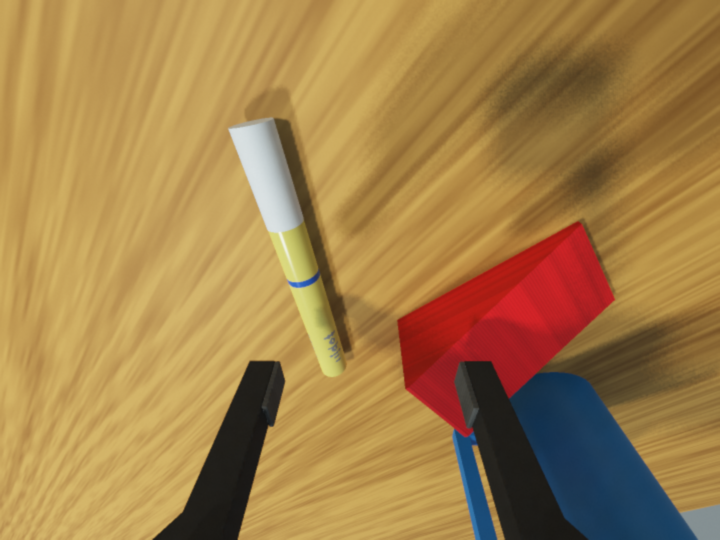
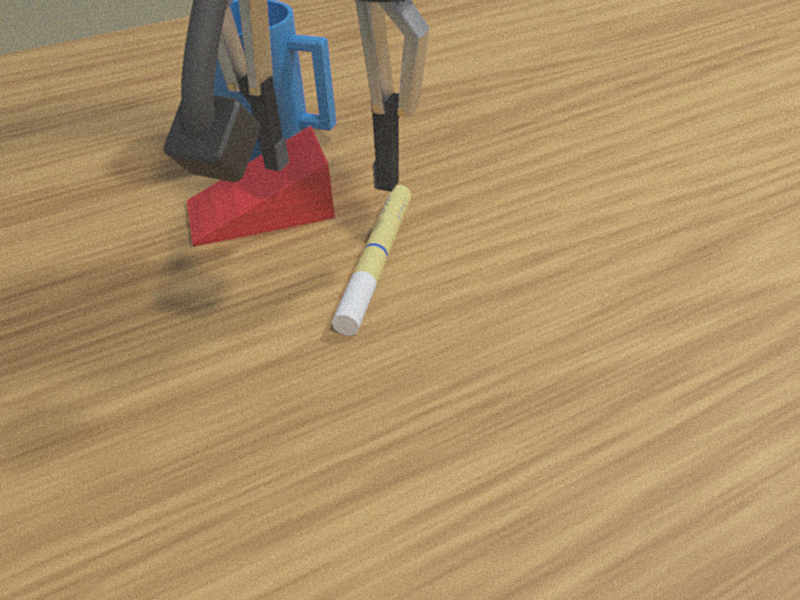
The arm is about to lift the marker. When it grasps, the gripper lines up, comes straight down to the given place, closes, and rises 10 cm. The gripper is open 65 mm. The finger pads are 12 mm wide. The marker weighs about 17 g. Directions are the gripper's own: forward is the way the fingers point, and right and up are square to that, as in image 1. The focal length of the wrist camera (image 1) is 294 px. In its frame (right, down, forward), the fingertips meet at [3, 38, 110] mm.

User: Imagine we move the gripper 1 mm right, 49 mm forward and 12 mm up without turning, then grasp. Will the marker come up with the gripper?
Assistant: No

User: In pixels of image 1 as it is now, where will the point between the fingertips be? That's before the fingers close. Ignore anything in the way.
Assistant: [371, 270]
